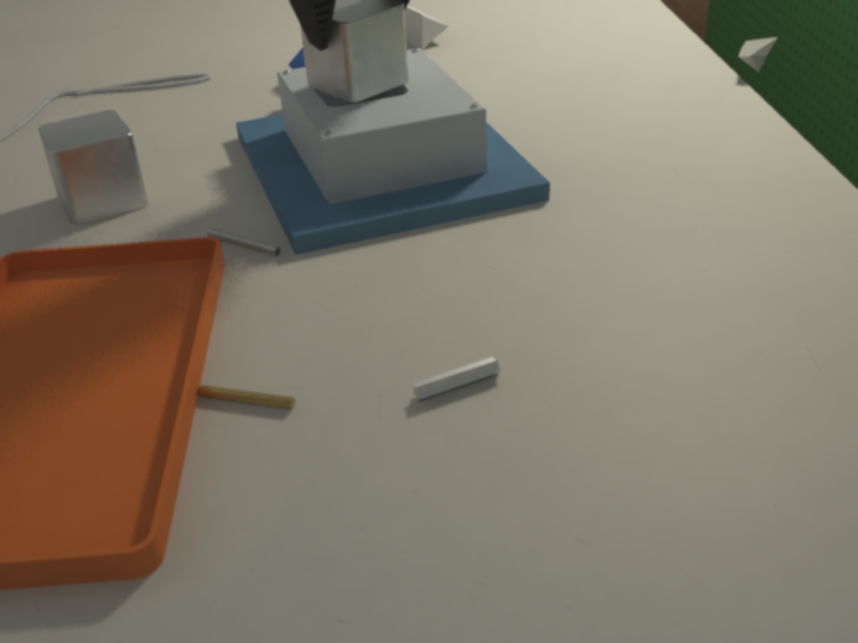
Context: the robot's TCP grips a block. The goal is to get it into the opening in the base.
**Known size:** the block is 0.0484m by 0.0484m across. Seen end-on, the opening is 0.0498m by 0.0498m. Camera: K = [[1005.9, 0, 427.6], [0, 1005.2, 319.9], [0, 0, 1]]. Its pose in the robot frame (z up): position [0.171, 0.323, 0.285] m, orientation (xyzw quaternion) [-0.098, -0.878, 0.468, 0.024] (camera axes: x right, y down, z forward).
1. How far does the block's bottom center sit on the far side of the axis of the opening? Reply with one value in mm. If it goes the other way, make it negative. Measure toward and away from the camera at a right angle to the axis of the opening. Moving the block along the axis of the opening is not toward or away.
-1

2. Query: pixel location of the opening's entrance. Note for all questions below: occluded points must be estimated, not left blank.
(358, 86)

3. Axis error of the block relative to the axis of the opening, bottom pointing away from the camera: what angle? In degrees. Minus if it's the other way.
0

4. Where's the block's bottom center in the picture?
(358, 83)

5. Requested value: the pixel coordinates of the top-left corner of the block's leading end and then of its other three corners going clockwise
(305, 85), (362, 64), (411, 81), (352, 103)

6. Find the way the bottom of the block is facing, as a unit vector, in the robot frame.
[0.00, 0.00, -1.00]

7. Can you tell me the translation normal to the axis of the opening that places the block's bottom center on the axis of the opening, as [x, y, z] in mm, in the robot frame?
[0.1, -0.7, 0.0]

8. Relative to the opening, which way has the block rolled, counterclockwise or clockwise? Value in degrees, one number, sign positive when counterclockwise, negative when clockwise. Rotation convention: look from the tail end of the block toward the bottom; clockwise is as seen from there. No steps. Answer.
24

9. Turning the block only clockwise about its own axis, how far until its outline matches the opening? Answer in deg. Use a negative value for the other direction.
24

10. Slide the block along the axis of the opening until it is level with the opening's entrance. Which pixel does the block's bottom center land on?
(358, 86)

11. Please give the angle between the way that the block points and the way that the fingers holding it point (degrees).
15

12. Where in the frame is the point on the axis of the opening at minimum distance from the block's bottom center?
(357, 83)

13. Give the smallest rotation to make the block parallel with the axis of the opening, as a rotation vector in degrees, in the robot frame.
[0, 0, 0]

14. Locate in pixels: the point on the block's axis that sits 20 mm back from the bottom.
(355, 52)

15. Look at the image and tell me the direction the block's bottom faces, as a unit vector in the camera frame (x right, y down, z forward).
[0.05, 0.83, 0.56]

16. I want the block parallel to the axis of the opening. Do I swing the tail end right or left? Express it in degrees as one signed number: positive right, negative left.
0
